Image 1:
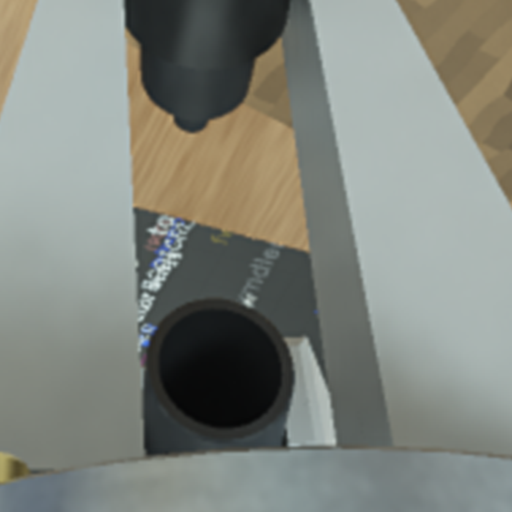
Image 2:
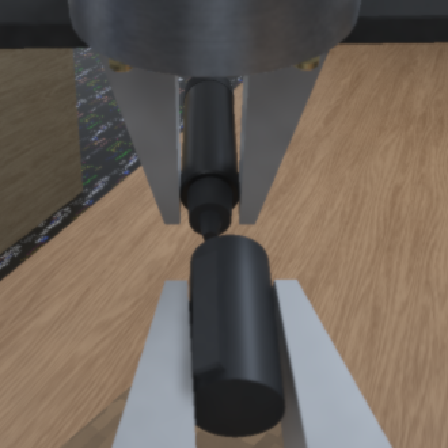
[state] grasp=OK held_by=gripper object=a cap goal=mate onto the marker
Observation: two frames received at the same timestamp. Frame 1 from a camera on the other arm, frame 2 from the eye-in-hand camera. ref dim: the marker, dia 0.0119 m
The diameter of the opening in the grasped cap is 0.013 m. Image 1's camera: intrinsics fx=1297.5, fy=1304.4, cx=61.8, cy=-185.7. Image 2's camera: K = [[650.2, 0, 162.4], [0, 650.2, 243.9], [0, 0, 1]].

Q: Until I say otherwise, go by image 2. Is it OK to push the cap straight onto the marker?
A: Not yet. Shift the cap 4.0 mm left and 13.3 mm farther from the camera. Then push it straight on.
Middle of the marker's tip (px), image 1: [190, 118]
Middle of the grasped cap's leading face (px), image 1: [219, 366]
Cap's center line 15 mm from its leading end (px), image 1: [209, 432]
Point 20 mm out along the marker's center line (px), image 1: [179, 230]
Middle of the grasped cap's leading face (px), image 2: [229, 263]
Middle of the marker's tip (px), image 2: [210, 237]
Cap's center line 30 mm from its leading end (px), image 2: [234, 386]
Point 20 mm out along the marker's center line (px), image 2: [210, 296]
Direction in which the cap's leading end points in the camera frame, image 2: [0.05, -0.65, 0.76]
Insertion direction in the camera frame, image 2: [0.05, -0.65, 0.76]
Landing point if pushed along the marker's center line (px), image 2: [226, 192]
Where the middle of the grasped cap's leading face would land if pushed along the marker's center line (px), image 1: [239, 237]
